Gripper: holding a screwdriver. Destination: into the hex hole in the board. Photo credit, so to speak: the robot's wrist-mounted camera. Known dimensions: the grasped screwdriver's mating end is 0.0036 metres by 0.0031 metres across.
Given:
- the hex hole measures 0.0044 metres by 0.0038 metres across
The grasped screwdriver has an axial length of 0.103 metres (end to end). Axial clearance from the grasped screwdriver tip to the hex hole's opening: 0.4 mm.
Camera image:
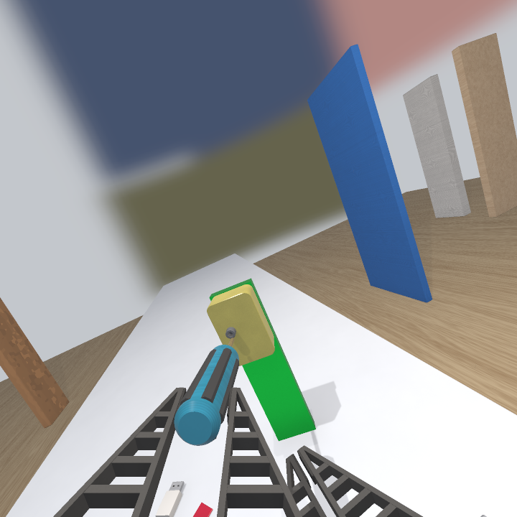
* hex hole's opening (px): (230, 334)
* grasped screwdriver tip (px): (232, 339)
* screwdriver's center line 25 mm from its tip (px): (227, 352)
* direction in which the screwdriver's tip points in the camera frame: [0.05, -0.05, 1.00]
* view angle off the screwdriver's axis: 22.7°
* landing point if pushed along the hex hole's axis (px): (232, 339)
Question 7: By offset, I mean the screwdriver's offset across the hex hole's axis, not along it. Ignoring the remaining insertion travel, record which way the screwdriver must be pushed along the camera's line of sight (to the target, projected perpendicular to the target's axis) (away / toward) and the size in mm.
Toward, 4.0 mm
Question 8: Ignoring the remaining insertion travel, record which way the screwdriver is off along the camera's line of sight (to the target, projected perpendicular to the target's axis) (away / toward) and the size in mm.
Away, 4.0 mm
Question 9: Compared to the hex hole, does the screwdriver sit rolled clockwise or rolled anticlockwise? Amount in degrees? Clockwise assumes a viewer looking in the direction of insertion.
Can't tell exactly from this view: probably between 39.0° clockwise and 22.0° anticlockwise. A closer look or another angle would help.
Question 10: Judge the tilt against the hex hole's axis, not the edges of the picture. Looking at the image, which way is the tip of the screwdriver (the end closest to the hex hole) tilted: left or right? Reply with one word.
right
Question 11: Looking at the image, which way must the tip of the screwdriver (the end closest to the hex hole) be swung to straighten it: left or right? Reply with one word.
left
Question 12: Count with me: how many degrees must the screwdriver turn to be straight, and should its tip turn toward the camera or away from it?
8.7 degrees, toward the camera.
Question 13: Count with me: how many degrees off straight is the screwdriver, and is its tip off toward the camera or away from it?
8.7 degrees, away from the camera.
